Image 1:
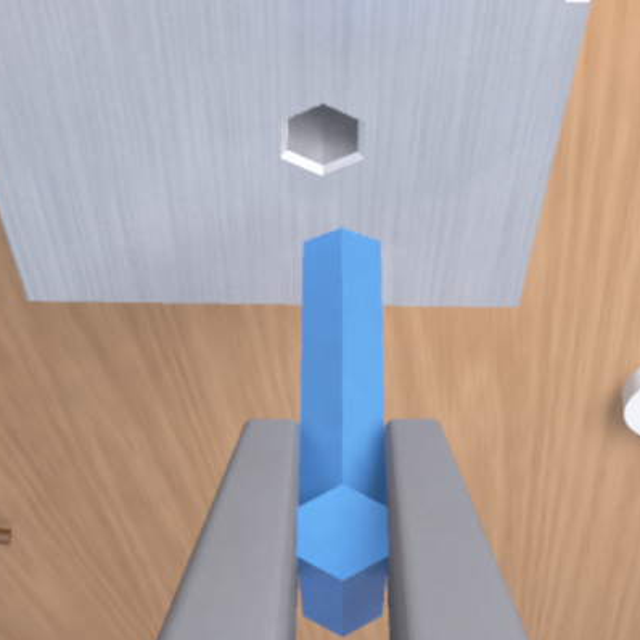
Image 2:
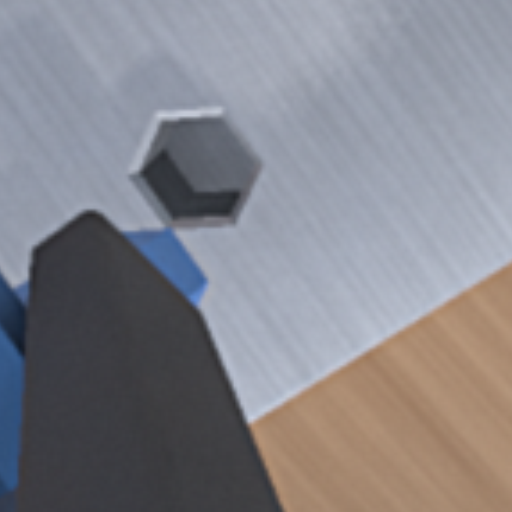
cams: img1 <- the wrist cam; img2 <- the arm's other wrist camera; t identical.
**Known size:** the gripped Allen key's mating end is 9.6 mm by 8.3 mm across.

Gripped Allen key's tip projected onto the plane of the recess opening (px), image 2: [199, 221]
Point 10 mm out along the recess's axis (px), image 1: [321, 202]

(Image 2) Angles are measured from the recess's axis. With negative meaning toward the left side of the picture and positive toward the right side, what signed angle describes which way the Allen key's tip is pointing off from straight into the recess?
+3°

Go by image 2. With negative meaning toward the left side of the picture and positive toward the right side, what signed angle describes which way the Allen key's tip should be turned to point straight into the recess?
-3°
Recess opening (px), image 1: [322, 140]
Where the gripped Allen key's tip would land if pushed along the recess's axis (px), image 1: [342, 116]

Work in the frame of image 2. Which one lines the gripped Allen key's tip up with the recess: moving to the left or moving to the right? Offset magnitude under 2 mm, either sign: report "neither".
neither
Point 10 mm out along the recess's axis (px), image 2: [170, 195]

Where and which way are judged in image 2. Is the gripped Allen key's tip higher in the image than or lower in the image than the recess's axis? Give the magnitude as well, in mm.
4.4 mm lower
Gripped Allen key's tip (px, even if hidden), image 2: [148, 284]
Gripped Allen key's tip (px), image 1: [342, 251]
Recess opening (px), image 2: [194, 169]

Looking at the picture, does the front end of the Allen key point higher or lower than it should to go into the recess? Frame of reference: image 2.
lower
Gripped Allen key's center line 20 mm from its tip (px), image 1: [342, 413]
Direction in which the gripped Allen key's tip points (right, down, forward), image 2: [0.32, -0.22, 0.92]

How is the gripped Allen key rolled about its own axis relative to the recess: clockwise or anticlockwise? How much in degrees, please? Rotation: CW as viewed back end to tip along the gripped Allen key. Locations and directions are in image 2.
1° anticlockwise

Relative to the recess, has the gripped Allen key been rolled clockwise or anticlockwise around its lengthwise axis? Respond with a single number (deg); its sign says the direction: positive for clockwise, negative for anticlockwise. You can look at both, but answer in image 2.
-1
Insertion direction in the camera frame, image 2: [0.26, -0.29, 0.92]
